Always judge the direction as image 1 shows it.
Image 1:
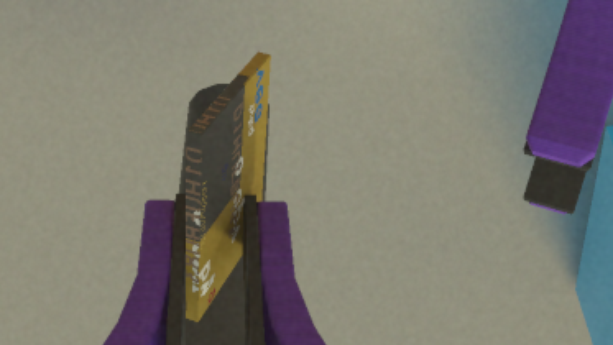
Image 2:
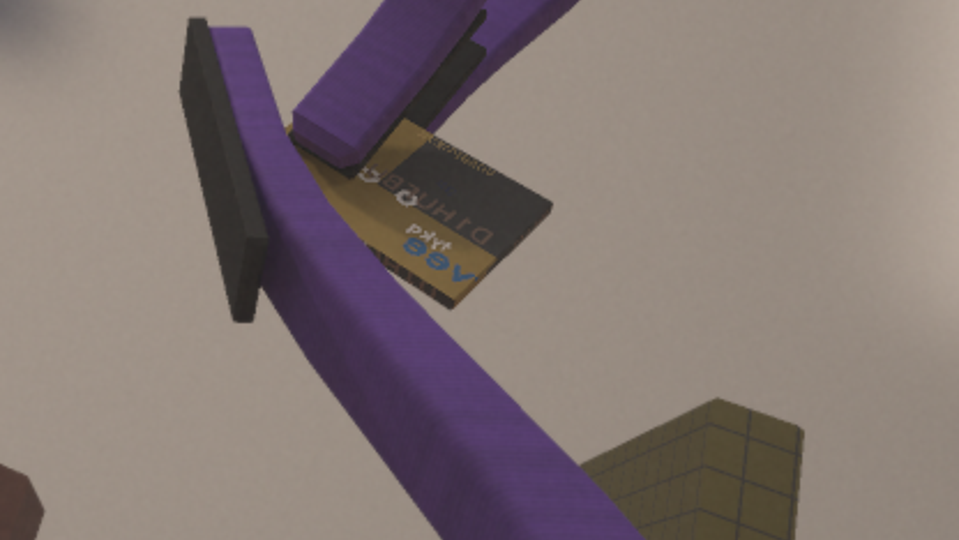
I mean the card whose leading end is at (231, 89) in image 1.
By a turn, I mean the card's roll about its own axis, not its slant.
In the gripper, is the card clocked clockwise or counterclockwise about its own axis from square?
clockwise
